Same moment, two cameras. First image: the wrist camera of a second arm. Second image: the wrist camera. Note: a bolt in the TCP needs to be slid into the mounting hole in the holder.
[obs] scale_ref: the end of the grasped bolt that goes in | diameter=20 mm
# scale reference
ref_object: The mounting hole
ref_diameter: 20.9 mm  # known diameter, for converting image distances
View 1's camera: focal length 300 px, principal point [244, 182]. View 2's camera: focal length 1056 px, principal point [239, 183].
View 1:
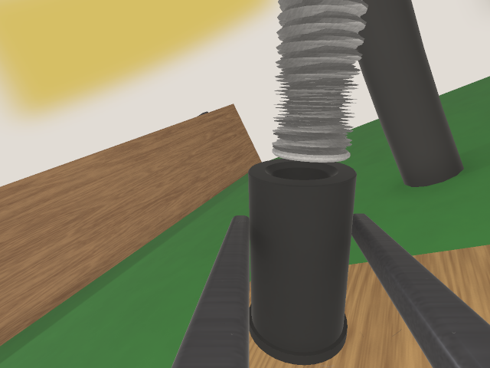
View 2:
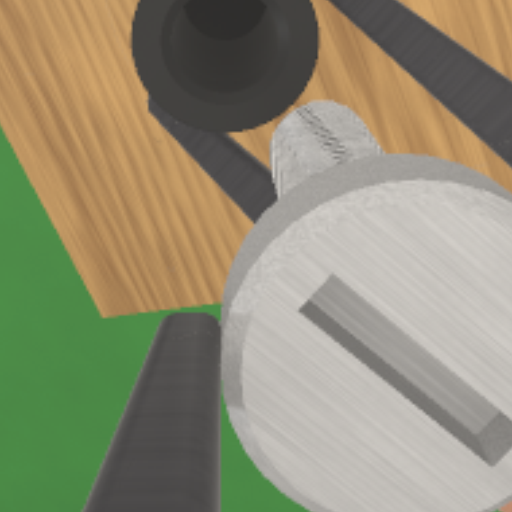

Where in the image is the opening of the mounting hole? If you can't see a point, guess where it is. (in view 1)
[300, 169]
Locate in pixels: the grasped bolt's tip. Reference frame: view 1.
[309, 155]
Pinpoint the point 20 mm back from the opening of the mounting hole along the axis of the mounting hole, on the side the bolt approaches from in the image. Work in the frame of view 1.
[302, 110]
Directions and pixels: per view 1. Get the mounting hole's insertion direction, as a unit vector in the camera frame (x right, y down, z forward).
[0.03, 0.95, 0.30]
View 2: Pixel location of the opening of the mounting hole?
[225, 42]
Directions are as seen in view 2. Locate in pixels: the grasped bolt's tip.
[320, 151]
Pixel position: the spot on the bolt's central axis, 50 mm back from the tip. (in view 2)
[353, 227]
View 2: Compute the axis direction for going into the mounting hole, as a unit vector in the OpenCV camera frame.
[-0.01, -0.31, 0.95]
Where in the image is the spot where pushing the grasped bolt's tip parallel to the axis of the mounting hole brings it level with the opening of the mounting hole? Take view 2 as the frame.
[315, 136]
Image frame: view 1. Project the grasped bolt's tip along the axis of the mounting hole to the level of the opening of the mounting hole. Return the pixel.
[308, 195]
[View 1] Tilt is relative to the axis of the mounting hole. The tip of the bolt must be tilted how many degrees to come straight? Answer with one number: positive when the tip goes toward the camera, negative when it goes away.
-3°
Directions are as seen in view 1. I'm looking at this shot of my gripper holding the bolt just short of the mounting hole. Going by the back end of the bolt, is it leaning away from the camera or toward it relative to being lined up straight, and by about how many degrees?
Away from the camera, 3°
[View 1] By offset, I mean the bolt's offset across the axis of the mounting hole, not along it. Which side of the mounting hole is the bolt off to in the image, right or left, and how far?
Right, 2.5 mm
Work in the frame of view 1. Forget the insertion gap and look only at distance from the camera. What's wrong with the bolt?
Too close to the camera.
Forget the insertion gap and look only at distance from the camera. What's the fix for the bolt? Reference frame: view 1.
Move it away from the camera.
